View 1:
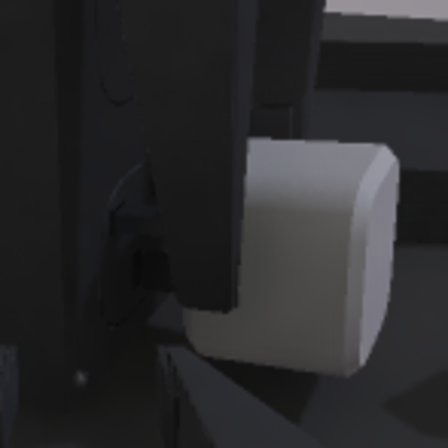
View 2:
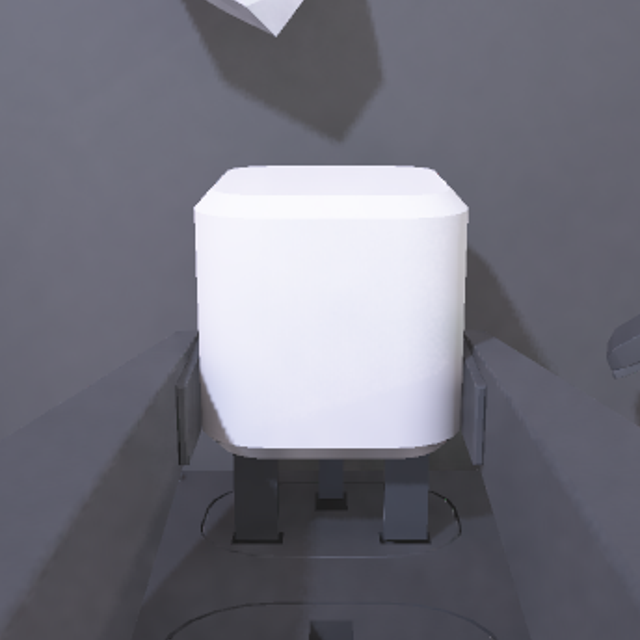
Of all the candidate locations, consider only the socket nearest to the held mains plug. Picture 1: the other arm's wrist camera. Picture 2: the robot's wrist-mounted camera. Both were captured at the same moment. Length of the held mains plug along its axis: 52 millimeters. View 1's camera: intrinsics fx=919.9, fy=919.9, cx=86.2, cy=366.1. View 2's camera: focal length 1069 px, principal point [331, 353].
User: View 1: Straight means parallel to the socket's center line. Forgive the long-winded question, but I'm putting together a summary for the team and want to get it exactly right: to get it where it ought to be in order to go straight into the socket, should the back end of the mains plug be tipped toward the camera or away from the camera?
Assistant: Away
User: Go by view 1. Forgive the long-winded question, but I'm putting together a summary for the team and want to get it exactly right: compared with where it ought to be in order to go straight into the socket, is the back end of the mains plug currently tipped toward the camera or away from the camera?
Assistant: Toward
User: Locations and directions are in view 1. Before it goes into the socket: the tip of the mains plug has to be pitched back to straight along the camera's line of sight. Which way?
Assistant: Toward the lens
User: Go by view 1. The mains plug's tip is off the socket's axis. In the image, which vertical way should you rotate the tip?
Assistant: Up
